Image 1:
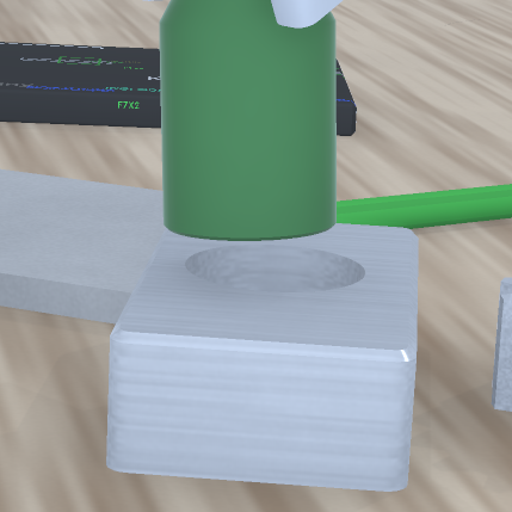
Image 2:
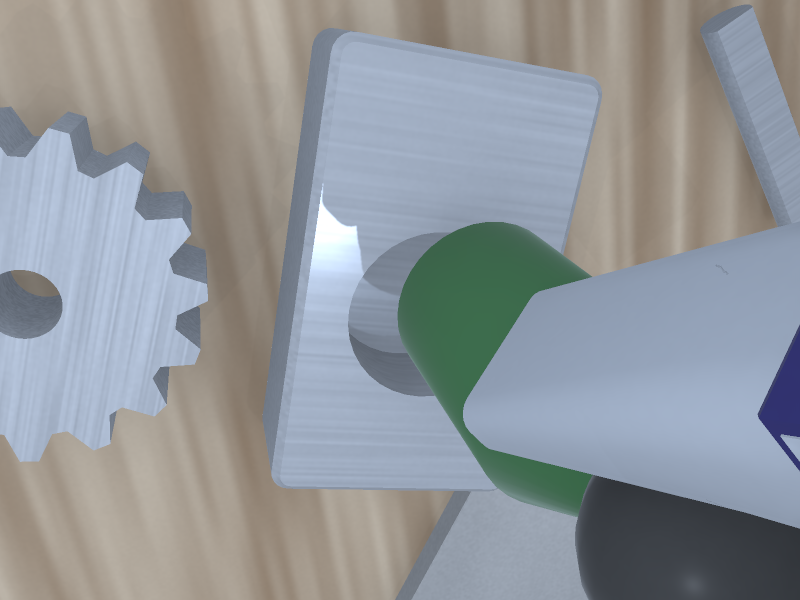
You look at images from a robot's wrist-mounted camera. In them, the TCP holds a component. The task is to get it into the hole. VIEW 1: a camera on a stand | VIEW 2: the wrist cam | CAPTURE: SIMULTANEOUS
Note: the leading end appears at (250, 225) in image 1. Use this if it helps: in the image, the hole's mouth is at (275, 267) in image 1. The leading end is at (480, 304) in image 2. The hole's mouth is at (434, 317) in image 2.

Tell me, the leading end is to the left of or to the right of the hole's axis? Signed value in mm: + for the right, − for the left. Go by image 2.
+4.2
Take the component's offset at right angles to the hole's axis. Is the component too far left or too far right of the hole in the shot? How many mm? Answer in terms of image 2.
Right, 4.2 mm
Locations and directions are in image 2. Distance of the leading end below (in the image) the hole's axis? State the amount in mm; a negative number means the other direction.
-4.1
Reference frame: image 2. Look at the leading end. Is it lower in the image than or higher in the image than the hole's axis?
higher
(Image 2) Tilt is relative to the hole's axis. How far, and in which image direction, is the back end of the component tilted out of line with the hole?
3° to the right
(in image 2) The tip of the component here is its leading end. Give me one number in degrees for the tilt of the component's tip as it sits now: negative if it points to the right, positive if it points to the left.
+3°
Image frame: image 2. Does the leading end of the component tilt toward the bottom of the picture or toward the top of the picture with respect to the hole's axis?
up
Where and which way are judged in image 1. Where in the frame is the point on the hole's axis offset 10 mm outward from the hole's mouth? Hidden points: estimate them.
(278, 196)
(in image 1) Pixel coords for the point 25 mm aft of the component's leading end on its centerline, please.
(247, 37)
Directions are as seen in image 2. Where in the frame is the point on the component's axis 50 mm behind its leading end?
(729, 569)
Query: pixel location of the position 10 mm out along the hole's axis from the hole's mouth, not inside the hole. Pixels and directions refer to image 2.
(456, 345)
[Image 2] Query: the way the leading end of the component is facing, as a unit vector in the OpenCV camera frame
[-0.29, -0.40, 0.87]
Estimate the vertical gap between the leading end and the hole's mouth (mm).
6.9 mm
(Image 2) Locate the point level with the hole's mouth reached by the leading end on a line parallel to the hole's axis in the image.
(464, 287)
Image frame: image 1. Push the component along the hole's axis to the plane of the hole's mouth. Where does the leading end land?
(247, 274)
